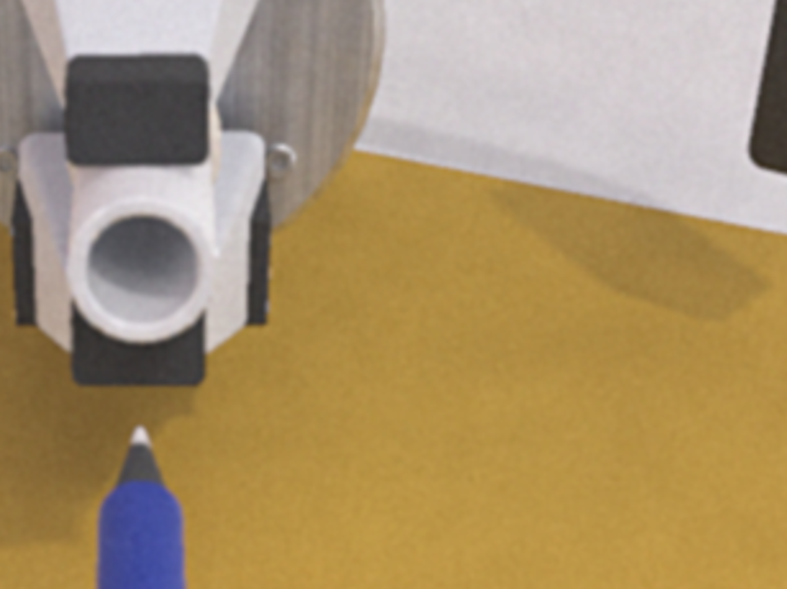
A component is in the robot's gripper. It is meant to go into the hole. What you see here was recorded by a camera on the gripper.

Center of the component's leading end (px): (140, 431)
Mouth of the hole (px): (142, 272)
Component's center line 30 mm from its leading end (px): (140, 562)
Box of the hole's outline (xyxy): [85, 217, 198, 325]
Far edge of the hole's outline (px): (141, 326)
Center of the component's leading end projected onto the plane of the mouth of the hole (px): (140, 391)
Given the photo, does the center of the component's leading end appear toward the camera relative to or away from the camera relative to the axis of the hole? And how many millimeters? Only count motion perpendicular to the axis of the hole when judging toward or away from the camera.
Away, 15.2 mm
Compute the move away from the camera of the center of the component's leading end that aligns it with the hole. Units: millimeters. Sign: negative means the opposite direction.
-15.2
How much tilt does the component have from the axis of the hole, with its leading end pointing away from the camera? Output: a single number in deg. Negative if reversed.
0
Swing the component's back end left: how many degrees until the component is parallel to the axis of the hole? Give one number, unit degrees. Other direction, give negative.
0
